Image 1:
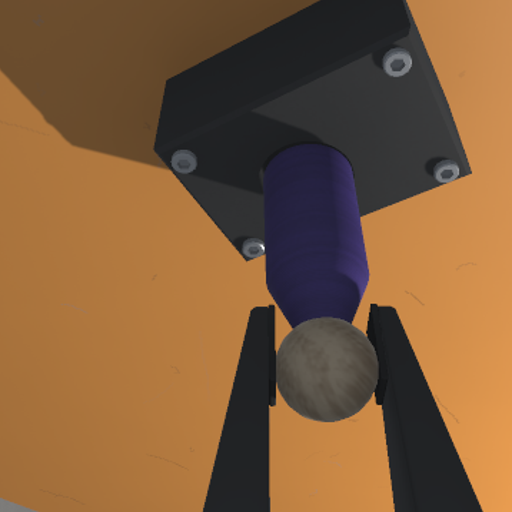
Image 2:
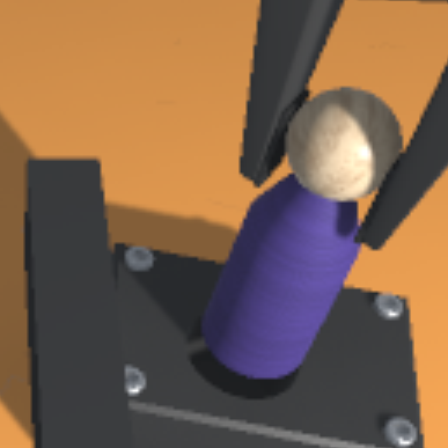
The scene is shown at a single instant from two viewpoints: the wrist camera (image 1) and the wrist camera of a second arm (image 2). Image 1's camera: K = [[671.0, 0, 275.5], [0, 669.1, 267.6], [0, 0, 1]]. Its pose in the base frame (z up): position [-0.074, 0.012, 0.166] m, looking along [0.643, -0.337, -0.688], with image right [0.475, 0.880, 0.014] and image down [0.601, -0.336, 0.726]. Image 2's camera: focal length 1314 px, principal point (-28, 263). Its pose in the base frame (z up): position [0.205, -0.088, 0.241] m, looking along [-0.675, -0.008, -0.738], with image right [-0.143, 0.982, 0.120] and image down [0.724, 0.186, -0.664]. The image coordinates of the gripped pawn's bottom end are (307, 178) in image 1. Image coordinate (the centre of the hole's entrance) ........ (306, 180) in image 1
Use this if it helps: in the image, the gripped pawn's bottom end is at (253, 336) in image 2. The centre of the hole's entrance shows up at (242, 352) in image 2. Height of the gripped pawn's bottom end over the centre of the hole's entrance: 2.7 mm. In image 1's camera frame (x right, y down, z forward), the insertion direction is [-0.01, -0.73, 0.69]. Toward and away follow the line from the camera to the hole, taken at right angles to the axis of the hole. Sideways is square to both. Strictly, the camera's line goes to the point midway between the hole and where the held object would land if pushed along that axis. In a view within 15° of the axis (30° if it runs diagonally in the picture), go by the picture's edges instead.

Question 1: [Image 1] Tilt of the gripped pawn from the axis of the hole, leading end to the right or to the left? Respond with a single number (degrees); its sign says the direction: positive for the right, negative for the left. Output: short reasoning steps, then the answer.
Leading end at (307, 178)
50 mm back along its center line: (323, 343)
If it were straight, that would be at (319, 340)
The difference has a component of 3.8 px to the right
At about 5.1 px/mm, that's 3.8 / 5.1 = 0.7 mm
Its tail end leans asin(0.7 / 50) = 1° that way, so its leading end points to the left
Final answer: -1

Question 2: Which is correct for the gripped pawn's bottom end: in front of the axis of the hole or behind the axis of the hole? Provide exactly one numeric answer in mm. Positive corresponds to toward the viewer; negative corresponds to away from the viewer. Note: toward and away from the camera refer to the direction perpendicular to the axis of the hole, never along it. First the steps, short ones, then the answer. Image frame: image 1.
Image 1: leading end at (307, 178), hole at (306, 180)
Image 2: leading end at (253, 336), hole at (242, 352)
Let g be the gap along the axis, d the offset away from image 1's camera, and s the offset to the right in image 1
s ≈ 0.4 mm
In image 1 it looks -0.3 mm out along the axis: 0.63 g + 0.78 d = -0.3
In image 2 it looks 3.8 mm out along the axis: 0.67 g - 0.74 d - 0.07 s = 3.8
Solving: g = 2.8 mm, d = -2.6 mm
Final answer: 2.6

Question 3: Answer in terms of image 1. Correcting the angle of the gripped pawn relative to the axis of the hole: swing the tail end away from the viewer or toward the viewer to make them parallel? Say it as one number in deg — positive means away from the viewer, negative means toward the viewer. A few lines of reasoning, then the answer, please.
If it were straight, the gripped pawn would be seen about 39° from end-on
It's seen about 40° from end-on
Its tail end leans 40 - 39 = 1° away from the viewer, so its leading end points toward the viewer
Final answer: -1

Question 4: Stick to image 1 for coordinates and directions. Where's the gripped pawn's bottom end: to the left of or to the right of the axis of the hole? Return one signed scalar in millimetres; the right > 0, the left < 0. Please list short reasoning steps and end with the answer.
Leading end at (307, 178), hole at (306, 180)
Gap along the axis ≈ 2.7 mm
Pushed straight in, it lands at (307, 171)
Its miss has a component of 1.6 px to the right
Scale that way ≈ 3.98 px/mm
Offset = 1.6 / 3.98 = 0.4 mm
Final answer: 0.4
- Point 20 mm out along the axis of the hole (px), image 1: (310, 234)
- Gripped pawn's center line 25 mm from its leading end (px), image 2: (289, 258)
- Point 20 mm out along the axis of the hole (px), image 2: (270, 289)
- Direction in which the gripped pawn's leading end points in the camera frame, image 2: [-0.12, 0.65, 0.75]
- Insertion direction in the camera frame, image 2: [-0.12, 0.66, 0.74]
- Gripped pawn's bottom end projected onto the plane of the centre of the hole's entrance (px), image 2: (249, 344)

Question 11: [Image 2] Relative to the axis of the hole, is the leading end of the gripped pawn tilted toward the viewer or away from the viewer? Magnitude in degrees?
1° away

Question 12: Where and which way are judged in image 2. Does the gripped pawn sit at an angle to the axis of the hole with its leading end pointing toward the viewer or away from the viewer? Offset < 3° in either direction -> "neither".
neither
